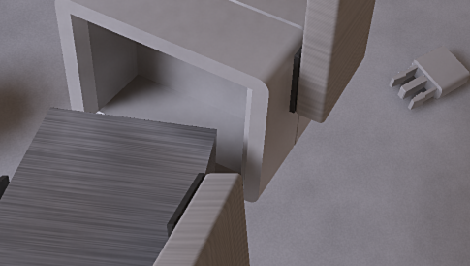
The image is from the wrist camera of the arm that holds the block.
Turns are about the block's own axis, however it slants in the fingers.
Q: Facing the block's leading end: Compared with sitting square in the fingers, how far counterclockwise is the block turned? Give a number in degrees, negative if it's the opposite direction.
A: 13
